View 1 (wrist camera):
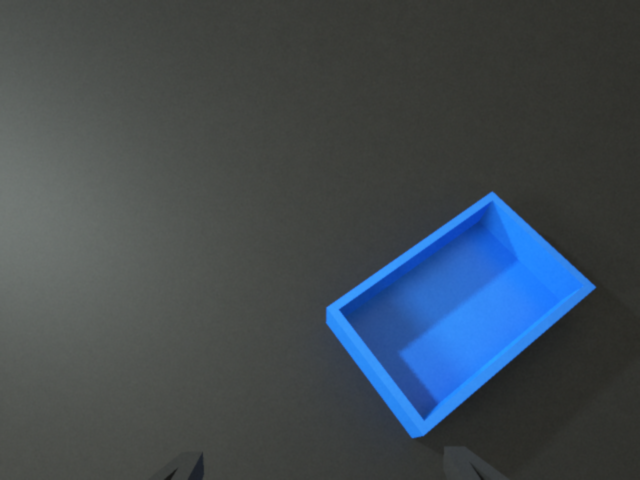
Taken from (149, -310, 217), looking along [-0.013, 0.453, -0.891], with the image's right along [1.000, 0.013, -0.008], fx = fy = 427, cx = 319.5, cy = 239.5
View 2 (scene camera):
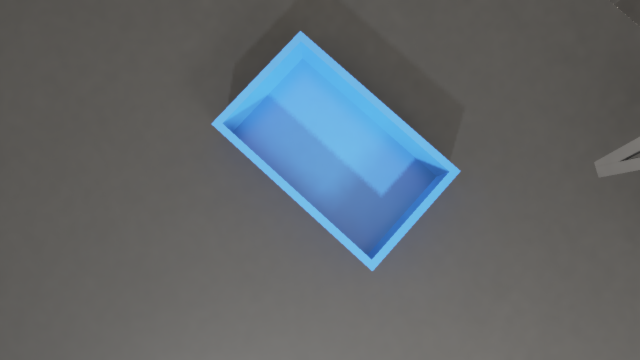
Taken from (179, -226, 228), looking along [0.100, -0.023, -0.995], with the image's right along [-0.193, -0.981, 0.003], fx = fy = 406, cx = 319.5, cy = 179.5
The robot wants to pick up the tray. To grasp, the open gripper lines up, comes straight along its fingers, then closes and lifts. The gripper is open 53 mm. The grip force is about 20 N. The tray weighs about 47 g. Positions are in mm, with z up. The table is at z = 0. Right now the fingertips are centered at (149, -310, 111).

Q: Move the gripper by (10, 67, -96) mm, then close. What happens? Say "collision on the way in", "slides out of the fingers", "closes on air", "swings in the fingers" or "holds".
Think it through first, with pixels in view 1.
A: Open fingertips: (292, 308) and (399, 306)
Their height above the table: 15 mm
Way in: clear.
The fingers overlap it by 14 mm from their tips.
Width at the pads: 14 mm
Once gripped, the pads press on it about 20° from head-on.
Weight: about 47 g
Center of mass: (453, 308)
The pads can hold that.
Answer: holds

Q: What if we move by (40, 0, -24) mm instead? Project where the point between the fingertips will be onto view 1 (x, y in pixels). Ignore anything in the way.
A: (473, 461)

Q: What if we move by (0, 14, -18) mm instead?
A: (324, 403)

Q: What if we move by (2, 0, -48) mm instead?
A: (329, 459)

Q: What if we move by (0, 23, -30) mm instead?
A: (324, 376)

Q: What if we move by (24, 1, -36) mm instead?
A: (405, 454)

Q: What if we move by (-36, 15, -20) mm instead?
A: (195, 395)

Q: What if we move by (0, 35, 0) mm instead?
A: (324, 308)
